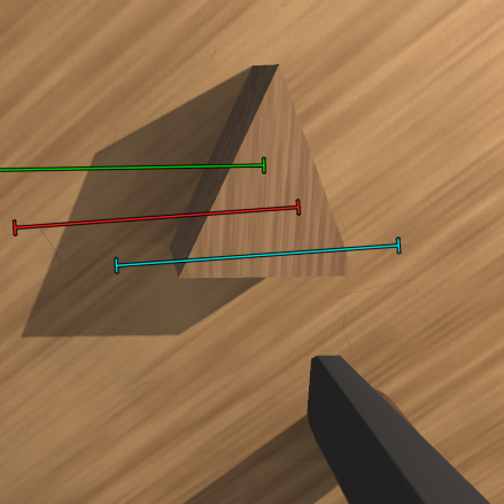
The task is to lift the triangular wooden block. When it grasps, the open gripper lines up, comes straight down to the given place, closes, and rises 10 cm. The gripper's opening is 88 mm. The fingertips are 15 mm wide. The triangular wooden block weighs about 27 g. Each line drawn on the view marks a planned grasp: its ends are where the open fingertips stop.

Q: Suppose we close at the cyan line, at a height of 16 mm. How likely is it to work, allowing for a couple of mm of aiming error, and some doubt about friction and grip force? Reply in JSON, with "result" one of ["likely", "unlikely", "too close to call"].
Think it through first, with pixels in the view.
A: Open fingertips: [116, 265] and [398, 245]
Way in: clear.
The fingers overlap it by 14 mm from their tips.
Width at the pads: 50 mm
Once gripped, the pads press on it head-on.
Weight: about 27 g
Center of mass: [257, 198], 18 mm horizontally from the middle of where it's gripped
The pads can hold that.
Answer: {"result": "likely"}
